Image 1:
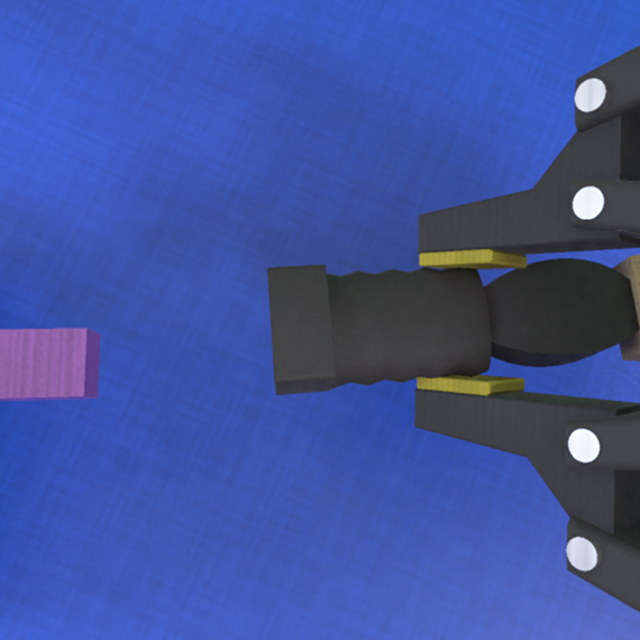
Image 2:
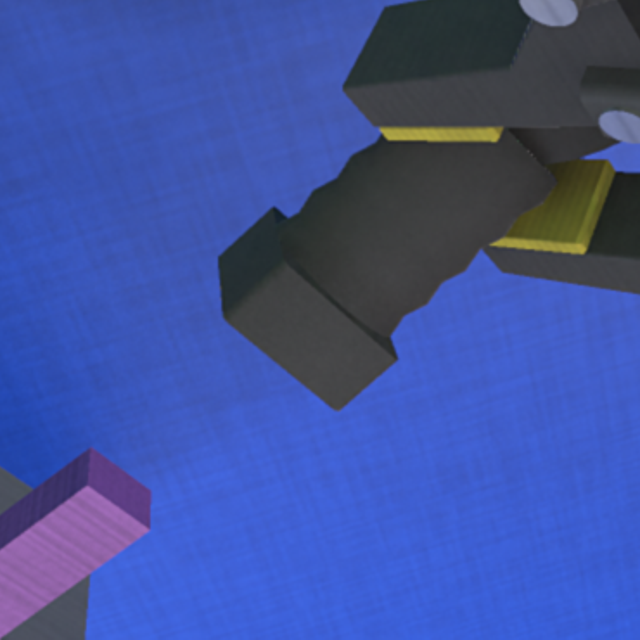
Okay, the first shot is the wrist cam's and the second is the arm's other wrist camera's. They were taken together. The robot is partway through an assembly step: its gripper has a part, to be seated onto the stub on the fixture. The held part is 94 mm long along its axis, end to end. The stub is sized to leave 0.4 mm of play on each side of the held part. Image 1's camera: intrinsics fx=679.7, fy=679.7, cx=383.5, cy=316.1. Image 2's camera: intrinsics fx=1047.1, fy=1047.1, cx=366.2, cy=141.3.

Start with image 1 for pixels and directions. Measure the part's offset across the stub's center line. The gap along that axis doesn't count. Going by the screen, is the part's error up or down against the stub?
The error is up on the screen.
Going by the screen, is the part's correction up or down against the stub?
The correction is down on the screen.
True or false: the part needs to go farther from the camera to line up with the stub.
False
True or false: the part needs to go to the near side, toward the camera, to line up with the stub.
True
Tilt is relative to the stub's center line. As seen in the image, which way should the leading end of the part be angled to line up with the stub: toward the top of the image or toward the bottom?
top
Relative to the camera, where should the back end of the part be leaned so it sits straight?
Toward the camera
